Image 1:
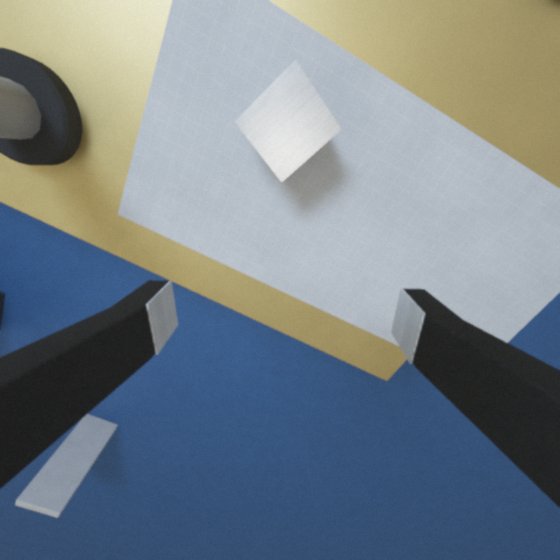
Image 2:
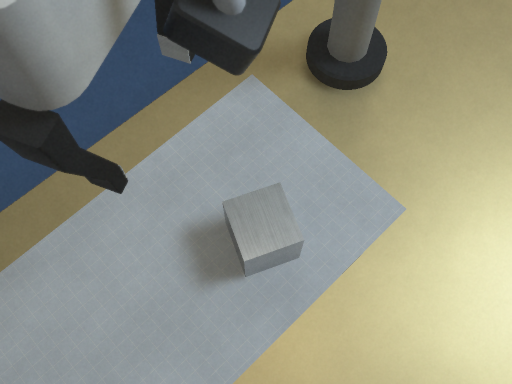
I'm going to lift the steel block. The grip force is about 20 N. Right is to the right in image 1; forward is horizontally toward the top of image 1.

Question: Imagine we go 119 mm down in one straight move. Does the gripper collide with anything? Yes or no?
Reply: No
